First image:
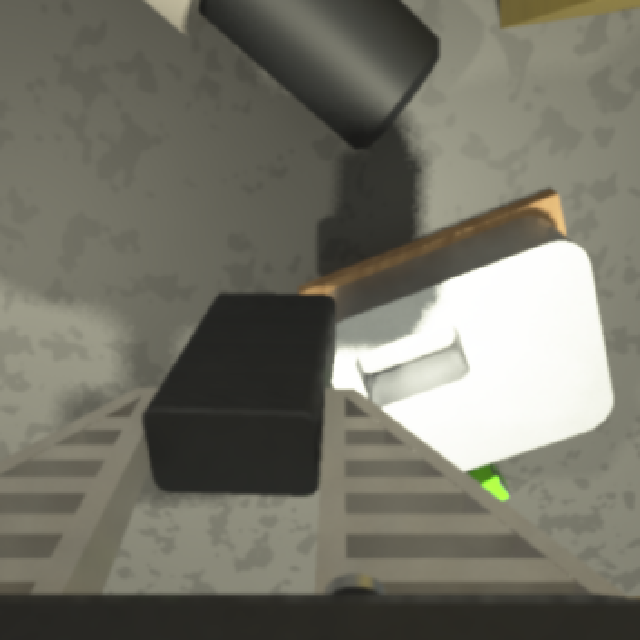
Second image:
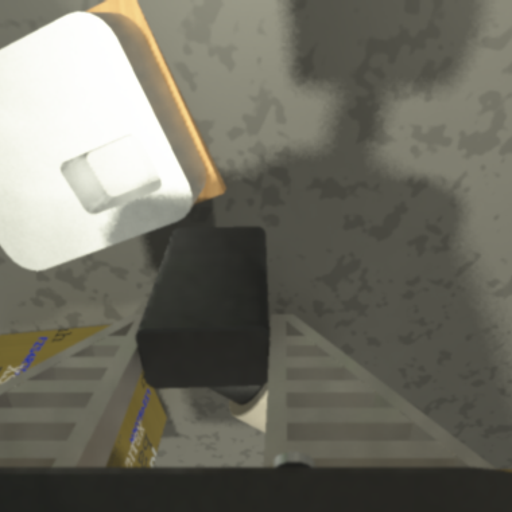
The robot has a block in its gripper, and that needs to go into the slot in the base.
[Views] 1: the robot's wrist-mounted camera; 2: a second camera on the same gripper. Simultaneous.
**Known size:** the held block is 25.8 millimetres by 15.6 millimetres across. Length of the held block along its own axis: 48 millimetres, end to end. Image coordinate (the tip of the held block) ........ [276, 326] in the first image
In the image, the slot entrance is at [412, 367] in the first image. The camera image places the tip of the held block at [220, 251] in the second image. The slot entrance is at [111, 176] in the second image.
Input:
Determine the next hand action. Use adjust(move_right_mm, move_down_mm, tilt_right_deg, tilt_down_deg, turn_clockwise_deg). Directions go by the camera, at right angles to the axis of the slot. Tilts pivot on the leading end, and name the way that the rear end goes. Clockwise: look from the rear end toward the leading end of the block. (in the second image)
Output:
adjust(-32.3, -17.4, -6, -1, -21)
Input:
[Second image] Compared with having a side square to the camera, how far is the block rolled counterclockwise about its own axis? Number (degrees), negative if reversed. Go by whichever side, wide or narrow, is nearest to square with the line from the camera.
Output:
+12
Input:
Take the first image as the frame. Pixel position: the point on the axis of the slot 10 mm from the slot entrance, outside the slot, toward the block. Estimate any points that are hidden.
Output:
[419, 387]
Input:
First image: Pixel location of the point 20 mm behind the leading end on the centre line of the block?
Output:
[261, 369]
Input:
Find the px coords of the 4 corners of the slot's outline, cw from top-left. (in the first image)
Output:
[351, 358], [455, 320], [472, 376], [373, 410]
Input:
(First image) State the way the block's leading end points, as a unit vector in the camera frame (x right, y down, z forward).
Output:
[0.05, -0.50, 0.86]
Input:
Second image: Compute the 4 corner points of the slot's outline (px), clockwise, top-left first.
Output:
[55, 164], [136, 130], [165, 187], [89, 217]
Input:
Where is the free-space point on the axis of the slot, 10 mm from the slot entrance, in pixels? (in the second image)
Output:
[97, 187]
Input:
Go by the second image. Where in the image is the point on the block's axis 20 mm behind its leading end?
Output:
[215, 288]
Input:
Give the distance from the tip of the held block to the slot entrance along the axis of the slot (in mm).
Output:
12
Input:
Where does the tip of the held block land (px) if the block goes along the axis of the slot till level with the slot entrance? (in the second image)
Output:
[227, 235]
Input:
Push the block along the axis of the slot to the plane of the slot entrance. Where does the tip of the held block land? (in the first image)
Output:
[278, 305]
